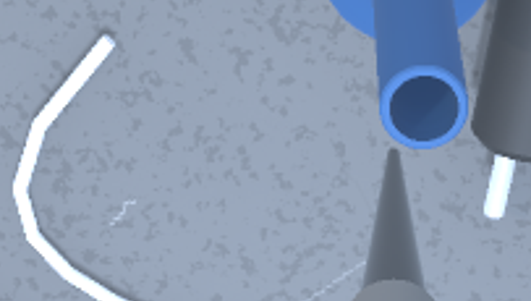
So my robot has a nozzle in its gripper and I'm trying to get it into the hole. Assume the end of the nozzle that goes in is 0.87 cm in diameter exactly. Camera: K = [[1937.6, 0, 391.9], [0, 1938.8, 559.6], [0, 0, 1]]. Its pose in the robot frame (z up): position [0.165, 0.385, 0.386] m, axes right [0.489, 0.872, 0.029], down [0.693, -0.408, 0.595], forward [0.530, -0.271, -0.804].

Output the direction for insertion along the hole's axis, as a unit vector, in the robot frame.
[0.00, 0.00, -1.00]
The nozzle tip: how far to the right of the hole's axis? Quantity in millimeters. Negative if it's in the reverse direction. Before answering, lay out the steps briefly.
Leading end at (393, 153), hole at (424, 108)
Gap along the axis ≈ 13.8 mm
Pushed straight in, it lands at (390, 111)
Its miss has a component of 33.6 px to the left
Scale that way ≈ 7.13 px/mm
Offset = 33.6 / 7.13 = 4.7 mm
Final answer: -4.7
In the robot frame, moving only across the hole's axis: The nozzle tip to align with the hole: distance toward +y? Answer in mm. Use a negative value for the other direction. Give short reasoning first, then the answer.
Move to the right ≈ 4.7 mm, along [0.41, 0.91, 0.00]
Move further from the camera ≈ 0.0 mm, along [0.91, -0.41, 0.00]
y: 4.7 × 0.91 + 0.0 × -0.41 = 4.3 mm
Final answer: 4.3
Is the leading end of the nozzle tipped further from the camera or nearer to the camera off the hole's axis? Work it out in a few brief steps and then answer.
If it were straight, the nozzle would be seen about 25° from end-on
It's seen about 23° from end-on
Its rear end leans 25 - 23 = 2° nearer to the camera, so its leading end points further from the camera
Final answer: Further
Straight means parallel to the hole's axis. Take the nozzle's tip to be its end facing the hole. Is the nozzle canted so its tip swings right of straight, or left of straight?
Right
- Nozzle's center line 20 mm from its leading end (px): (393, 217)
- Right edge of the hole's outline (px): (458, 105)
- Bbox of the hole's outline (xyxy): [389, 76, 458, 141]
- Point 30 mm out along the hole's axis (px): (434, 204)
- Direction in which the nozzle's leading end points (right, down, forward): [0.00, -0.57, 0.82]
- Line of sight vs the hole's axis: 24 deg
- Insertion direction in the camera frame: [-0.03, -0.59, 0.80]
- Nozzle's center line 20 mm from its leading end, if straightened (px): (398, 221)
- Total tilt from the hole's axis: 2 deg
